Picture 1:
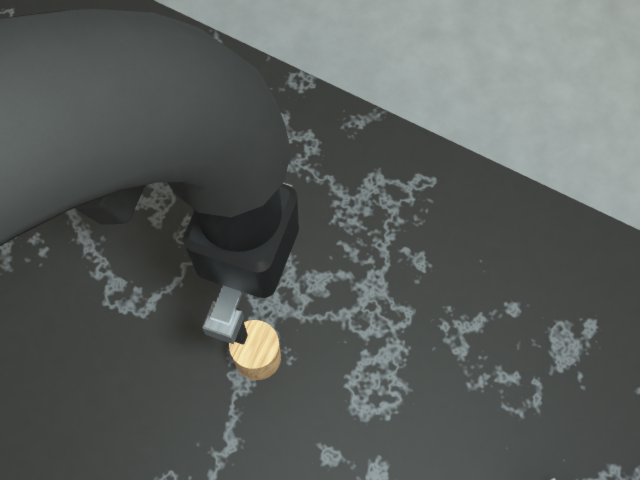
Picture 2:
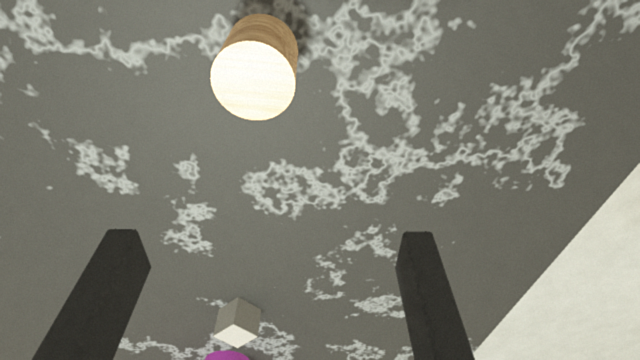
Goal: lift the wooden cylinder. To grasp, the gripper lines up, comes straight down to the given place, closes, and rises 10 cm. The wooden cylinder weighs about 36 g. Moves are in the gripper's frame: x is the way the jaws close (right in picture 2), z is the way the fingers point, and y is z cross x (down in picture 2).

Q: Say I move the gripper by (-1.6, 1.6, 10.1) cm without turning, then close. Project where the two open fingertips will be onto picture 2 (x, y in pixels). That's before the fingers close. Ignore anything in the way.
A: (189, 117) and (327, 119)

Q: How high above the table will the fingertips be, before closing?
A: 4.9 cm

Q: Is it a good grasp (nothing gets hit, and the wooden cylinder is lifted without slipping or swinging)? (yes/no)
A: no
